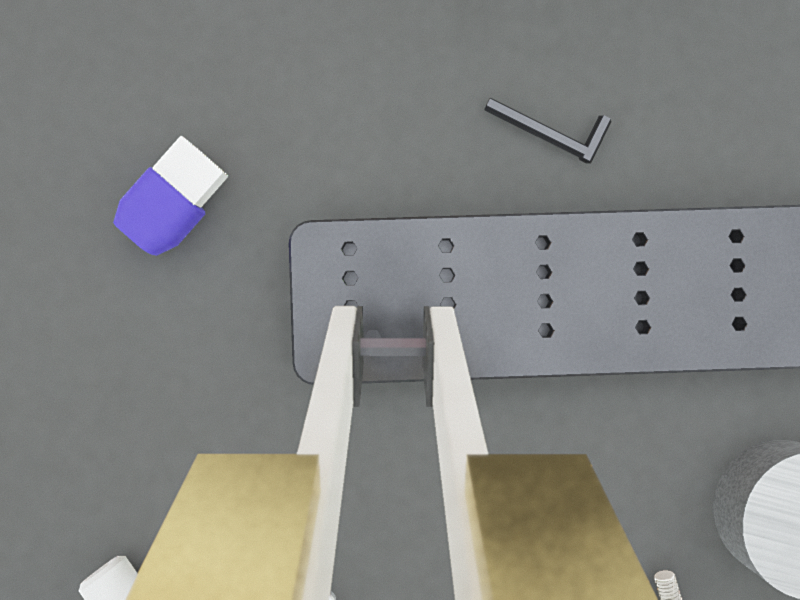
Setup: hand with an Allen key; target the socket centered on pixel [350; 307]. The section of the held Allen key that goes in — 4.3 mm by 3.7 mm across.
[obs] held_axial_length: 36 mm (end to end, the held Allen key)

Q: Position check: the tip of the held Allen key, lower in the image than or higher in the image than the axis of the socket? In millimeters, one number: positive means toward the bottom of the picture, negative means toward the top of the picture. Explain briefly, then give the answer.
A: Tip at [373, 336], socket at [350, 307]
Gap along the axis ≈ 9.7 mm
Pushed straight in, it lands at [374, 334]
Its miss has a component of 27.4 px toward the bottom of the picture
Scale that way ≈ 3.49 px/mm
Offset = 27.4 / 3.49 = 7.9 mm
Answer: 7.9
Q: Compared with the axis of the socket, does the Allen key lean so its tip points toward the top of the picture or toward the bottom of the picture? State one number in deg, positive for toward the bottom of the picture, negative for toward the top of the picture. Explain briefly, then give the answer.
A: Tip at [373, 336]
30 mm back along its center line: [371, 345]
If it were straight, that would be at [368, 343]
The difference has a component of 1.5 px toward the bottom of the picture
At about 4.48 px/mm, that's 1.5 / 4.48 = 0.3 mm
Its rear end leans asin(0.3 / 30) = 1° that way, so its tip points toward the top of the picture
Answer: -1
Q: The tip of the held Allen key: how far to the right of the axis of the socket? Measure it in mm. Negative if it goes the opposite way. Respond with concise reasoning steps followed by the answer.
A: Tip at [373, 336], socket at [350, 307]
Gap along the axis ≈ 9.7 mm
Pushed straight in, it lands at [374, 334]
Its miss has a component of 23.2 px to the right
Scale that way ≈ 3.49 px/mm
Offset = 23.2 / 3.49 = 6.6 mm
Answer: 6.6
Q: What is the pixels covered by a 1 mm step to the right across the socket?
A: 3.5
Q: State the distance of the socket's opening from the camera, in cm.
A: 18.2 cm
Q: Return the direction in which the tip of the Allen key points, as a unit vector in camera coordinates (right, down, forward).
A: [-0.03, -0.01, 1.00]
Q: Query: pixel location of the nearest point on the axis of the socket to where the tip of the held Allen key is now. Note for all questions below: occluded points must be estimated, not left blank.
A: [348, 307]
